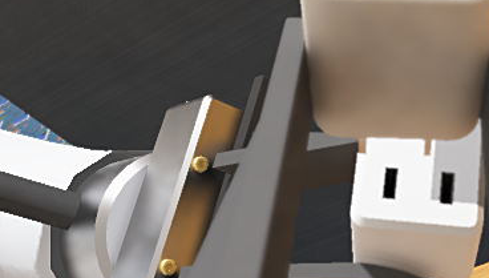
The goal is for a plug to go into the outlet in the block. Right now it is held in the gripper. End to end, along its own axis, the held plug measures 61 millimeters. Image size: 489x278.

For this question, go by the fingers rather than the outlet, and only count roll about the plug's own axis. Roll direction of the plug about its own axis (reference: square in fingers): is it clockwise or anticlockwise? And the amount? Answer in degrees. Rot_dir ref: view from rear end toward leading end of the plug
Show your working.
Across its leading end, its midline runs from [359, 141] to [430, 143]
Square in the fingers, that would run from [359, 141] to [430, 143]
So it's rolled about 0°
=> 0°
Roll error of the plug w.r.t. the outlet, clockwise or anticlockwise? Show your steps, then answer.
Across its leading end, its midline runs from [359, 141] to [430, 143]
Matched to the outlet, that would run from [359, 138] to [430, 145]
So it's rolled about 4° anticlockwise
=> anticlockwise
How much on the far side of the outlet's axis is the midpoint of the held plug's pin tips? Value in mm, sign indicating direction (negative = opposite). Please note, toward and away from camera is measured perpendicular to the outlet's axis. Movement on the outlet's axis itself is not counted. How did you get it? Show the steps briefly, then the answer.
Leading end at [395, 142], outlet at [418, 185]
Gap along the axis ≈ 26.4 mm
Pushed straight in, it lands at [393, 197]
Its miss has a component of 12.8 px nearer to the camera
Scale that way ≈ 4.13 px/mm
Offset = 12.8 / 4.13 = 3.1 mm
=> -3.1
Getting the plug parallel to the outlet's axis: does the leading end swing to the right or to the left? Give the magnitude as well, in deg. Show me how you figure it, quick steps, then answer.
Leading end at [395, 142]
30 mm back along its center line: [397, 63]
If it were straight, that would be at [397, 63]
The difference has a component of 0.0 px to the right
At about 5.7 px/mm, that's 0.0 / 5.7 = 0.0 mm
Its rear end leans asin(0.0 / 30) = 0° that way
=> 0°
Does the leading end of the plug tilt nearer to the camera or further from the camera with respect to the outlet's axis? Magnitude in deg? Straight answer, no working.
0°
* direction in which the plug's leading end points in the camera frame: [-0.02, 0.53, 0.85]
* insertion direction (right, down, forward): [-0.02, 0.53, 0.85]
